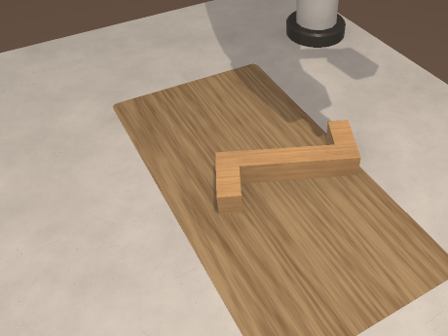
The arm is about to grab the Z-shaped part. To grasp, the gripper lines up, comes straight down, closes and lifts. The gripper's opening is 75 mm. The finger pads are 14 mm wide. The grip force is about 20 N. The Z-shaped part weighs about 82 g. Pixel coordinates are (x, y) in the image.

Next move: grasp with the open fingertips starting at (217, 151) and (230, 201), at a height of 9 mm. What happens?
A finger hits the Z-shaped part on the way in.
